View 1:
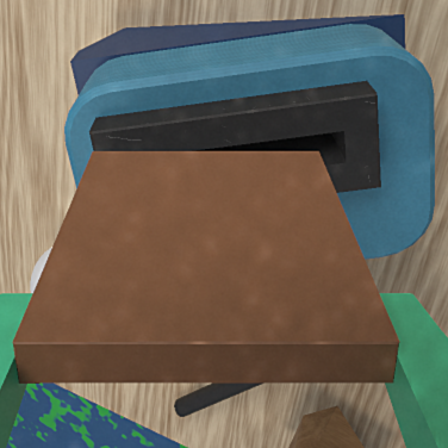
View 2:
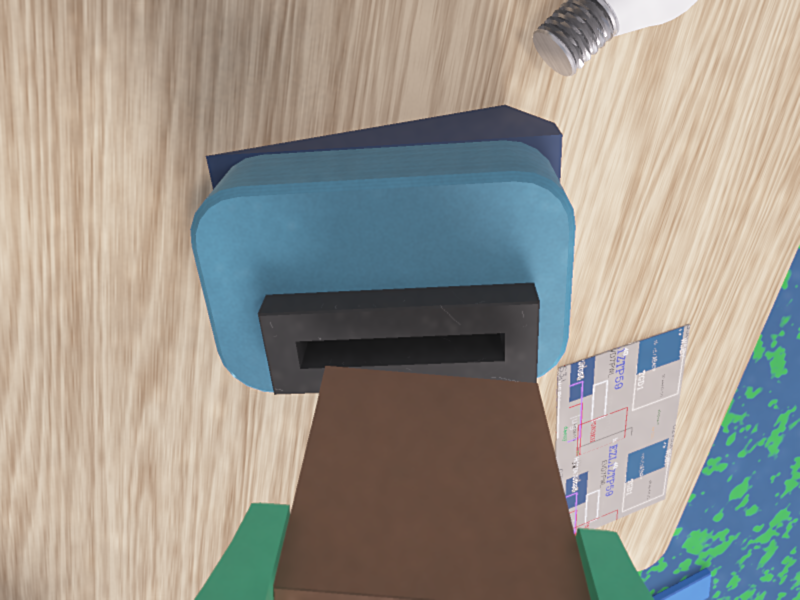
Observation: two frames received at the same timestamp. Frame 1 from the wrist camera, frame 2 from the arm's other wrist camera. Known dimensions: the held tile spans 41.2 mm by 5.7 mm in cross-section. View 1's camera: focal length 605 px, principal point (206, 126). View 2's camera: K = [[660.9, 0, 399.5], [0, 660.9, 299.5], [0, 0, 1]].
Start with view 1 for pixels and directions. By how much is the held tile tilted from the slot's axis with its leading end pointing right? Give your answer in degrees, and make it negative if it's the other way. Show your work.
Leading end at (205, 165)
30 mm back along its center line: (205, 258)
If it were straight, that would be at (205, 257)
The difference has a component of 0.3 px right
At about 7.23 px/mm, that's 0.3 / 7.23 = 0.0 mm
Its tail end leans asin(0.0 / 30) = 0° that way
Answer: 0
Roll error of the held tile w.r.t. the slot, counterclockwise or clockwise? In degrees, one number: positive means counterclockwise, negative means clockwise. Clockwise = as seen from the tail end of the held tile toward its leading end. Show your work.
Across its leading end, its midline runs from (93, 165) to (317, 164)
Matched to the slot, that would run from (96, 179) to (317, 150)
So it's rolled about 8° clockwise
Answer: -8
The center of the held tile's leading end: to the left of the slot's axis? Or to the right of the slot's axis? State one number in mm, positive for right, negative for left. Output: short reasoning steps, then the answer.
Leading end at (205, 165), slot at (237, 160)
Gap along the axis ≈ 7.4 mm
Pushed straight in, it lands at (205, 148)
Its miss has a component of 31.4 px left
Scale that way ≈ 5.1 px/mm
Offset = 31.4 / 5.1 = 6.2 mm
Answer: -6.2
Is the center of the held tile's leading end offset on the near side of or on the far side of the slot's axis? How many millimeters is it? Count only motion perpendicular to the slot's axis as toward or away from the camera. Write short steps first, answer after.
View 1: leading end at (205, 165), slot at (237, 160)
View 2: leading end at (430, 385), slot at (400, 351)
Let g be the gap along the axis, d the offset away from view 1's camera, and s the offset to the right in view 1
s ≈ -6.2 mm
In view 1 it looks 0.1 mm out along the axis: 0.42 g + 0.9 d + 0.06 s = 0.1
In view 2 it looks 6.3 mm out along the axis: 0.55 g - 0.83 d + 0.04 s = 6.3
Solving: g = 7.5 mm, d = -3.0 mm
Answer: 3.0 mm to the near side
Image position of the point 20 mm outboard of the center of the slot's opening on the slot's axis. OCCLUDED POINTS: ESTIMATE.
(243, 211)
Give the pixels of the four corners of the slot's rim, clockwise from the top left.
(129, 159), (344, 130), (346, 162), (135, 189)
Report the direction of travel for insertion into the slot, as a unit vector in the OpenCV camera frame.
[0.00, -0.37, 0.93]
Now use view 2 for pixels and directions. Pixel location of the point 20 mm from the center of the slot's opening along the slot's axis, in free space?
(396, 414)
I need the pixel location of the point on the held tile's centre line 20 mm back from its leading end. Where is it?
(430, 456)
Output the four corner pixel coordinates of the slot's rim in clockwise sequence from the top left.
(295, 341), (505, 332), (504, 361), (300, 369)
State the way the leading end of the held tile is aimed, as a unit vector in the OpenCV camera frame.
[0.04, -0.48, 0.87]
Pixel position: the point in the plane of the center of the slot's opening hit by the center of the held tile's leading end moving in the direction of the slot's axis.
(430, 364)
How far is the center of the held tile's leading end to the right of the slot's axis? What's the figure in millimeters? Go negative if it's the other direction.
6.2
